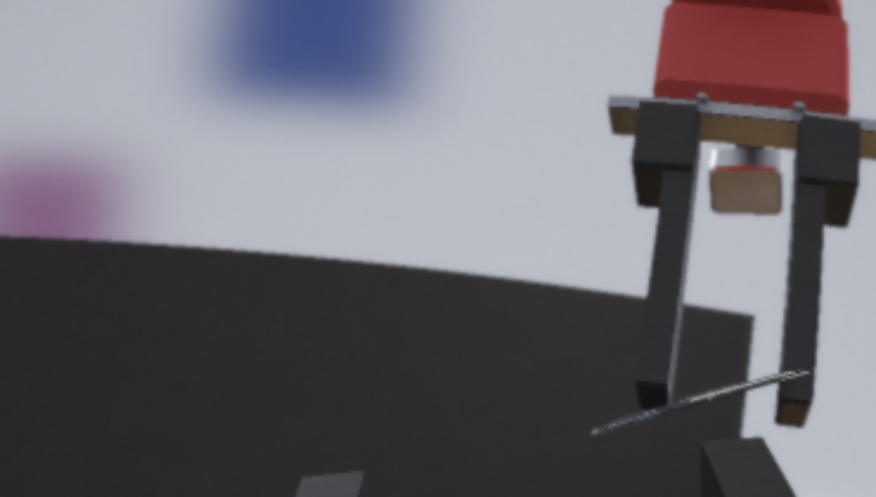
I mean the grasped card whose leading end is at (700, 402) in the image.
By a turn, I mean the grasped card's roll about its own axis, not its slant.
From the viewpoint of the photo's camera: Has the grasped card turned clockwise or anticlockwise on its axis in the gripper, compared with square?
Anticlockwise
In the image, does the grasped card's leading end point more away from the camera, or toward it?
Toward
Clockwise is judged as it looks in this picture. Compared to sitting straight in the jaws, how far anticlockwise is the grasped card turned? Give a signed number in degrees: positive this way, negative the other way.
22.4
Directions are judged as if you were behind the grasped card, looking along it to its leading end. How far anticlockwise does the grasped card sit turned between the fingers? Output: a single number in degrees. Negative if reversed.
-22.4
